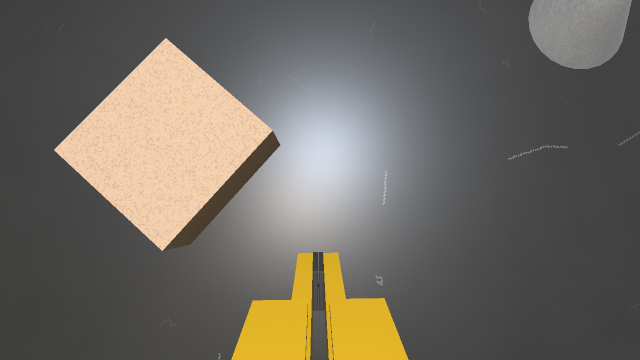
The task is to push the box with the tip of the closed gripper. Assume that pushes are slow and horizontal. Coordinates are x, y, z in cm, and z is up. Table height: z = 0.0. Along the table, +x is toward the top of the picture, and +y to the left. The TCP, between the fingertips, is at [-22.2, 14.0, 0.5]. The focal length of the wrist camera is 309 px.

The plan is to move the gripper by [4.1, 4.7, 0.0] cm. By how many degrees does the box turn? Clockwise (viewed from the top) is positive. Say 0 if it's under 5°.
0
